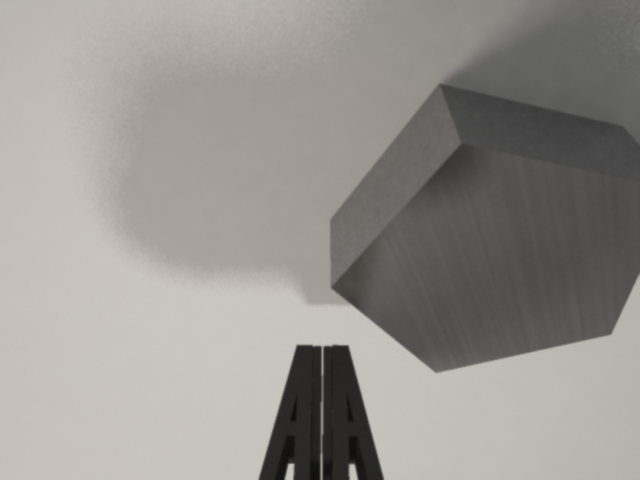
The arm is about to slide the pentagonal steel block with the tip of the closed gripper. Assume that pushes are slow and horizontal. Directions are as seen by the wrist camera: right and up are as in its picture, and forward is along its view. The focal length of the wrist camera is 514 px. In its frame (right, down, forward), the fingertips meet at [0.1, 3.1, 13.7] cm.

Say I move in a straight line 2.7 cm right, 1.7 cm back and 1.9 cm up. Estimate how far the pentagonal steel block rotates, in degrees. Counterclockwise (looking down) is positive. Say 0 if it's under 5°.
0
